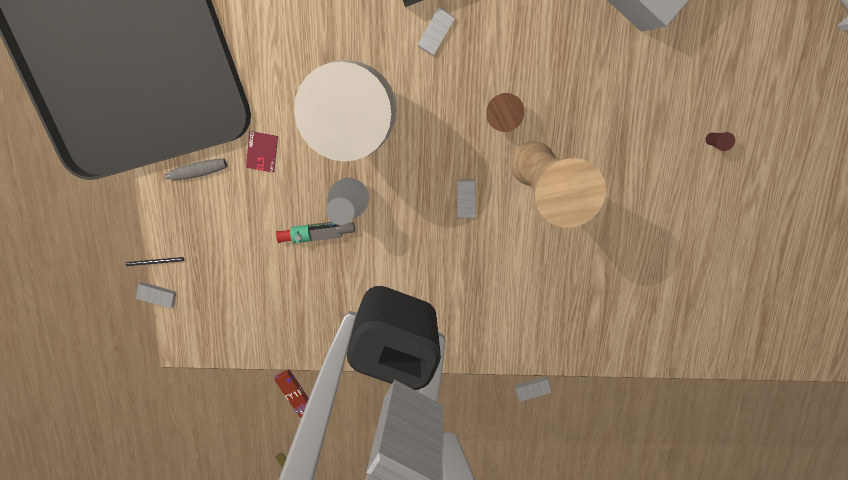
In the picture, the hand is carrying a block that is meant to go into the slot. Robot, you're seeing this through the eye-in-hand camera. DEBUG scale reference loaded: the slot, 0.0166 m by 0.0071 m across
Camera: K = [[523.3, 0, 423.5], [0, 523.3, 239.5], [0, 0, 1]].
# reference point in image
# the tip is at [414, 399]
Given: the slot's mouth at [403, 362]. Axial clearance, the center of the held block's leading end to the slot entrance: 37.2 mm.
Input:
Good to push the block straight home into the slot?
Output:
No. Swing the block's rear end 4.2 degrees right, pivoting on its tip. Turn it 7.2 degrees counterclockwise, as seen from its rear end. Move the block 3.7 mm left and 8.7 mm farther from the camera. Then push it straight in.
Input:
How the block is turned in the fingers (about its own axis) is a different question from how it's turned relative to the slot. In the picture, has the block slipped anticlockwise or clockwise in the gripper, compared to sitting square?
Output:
clockwise
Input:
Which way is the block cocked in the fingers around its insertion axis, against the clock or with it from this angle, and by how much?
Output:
With the clock, 29.5°
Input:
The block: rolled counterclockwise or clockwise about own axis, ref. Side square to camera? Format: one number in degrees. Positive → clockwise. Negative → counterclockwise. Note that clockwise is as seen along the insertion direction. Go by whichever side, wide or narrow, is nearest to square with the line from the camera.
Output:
22.0
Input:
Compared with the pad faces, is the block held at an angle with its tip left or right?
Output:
Right
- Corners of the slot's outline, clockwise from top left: [384, 345], [428, 361], [421, 378], [377, 362]
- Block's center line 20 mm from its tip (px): [408, 442]
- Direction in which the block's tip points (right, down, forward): [0.05, -0.23, 0.97]
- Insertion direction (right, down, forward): [-0.02, -0.26, 0.96]
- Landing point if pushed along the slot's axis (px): [414, 339]
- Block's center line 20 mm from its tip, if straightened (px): [414, 445]
